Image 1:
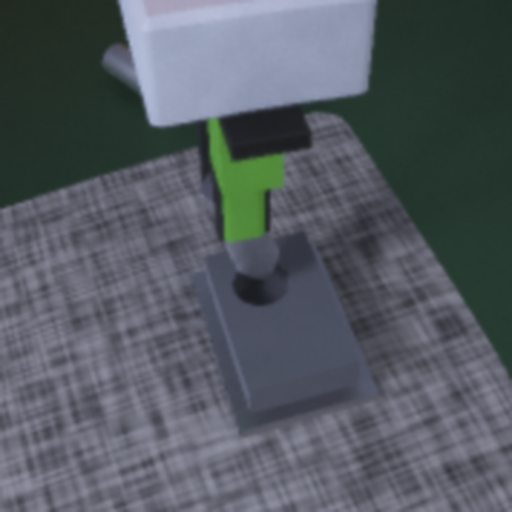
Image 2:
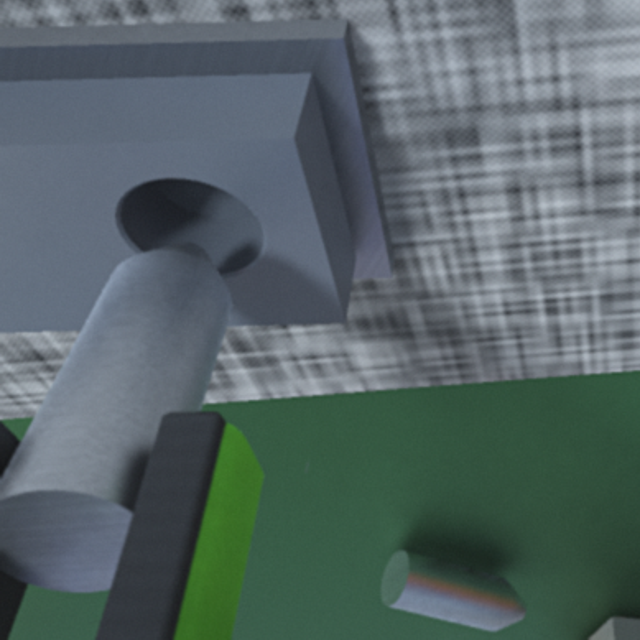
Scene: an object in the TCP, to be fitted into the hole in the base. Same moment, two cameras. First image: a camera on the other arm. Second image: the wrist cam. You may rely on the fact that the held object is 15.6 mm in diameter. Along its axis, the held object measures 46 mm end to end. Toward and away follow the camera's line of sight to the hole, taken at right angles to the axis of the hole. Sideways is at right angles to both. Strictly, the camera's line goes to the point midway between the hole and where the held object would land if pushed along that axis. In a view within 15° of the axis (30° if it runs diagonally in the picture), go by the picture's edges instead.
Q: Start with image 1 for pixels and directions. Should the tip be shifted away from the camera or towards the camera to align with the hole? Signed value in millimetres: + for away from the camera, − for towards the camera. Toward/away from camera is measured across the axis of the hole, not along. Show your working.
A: Image 1: tip at (263, 274), hole at (261, 282)
Image 2: tip at (187, 258), hole at (192, 232)
Let g be the gap along the axis, d the offset away from image 1's camera, and s the offset to the right in image 1
s ≈ 1.2 mm
In image 1 it looks 2.7 mm out along the axis: 0.62 g + 0.79 d = 2.7
In image 2 it looks 3.8 mm out along the axis: 0.75 g - 0.2 d + 0.63 s = 3.8
Solving: g = 4.1 mm, d = 0.2 mm
=> -0.2

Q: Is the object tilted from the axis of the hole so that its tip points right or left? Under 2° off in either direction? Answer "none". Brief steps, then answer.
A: Tip at (263, 274)
10 mm back along its center line: (256, 256)
If it were straight, that would be at (262, 256)
The difference has a component of 6.2 px left
At about 2.95 px/mm, that's 6.2 / 2.95 = 2.1 mm
Its back end leans asin(2.1 / 10) = 12° that way, so its tip points right
=> Right

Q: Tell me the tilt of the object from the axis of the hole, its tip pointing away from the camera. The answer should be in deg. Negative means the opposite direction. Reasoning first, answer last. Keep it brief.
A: If it were straight, the object would be seen about 39° from end-on
It's seen about 42° from end-on
Its back end leans 42 - 39 = 3° away from the camera, so its tip points towards the camera
=> -3
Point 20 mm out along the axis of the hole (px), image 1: (257, 245)
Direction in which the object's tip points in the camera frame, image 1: [0.23, 0.52, 0.82]
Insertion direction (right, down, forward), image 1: [0.02, 0.53, 0.85]
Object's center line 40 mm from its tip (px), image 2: (91, 488)
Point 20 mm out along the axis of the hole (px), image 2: (151, 344)
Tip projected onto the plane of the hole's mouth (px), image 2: (195, 237)
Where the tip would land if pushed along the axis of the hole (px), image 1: (264, 281)

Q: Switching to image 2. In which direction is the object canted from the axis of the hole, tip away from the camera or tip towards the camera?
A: Away

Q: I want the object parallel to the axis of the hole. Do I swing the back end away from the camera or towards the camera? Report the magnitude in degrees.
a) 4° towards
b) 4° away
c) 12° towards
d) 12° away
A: d
